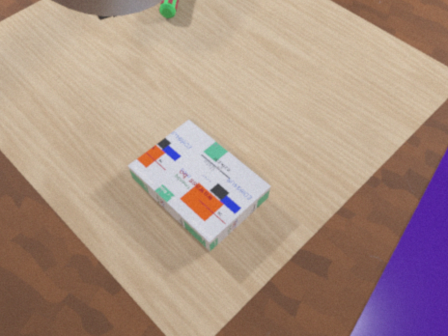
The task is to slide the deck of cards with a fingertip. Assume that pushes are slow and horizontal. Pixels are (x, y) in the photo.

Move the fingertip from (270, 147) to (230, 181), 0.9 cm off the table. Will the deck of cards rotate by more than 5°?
Yes
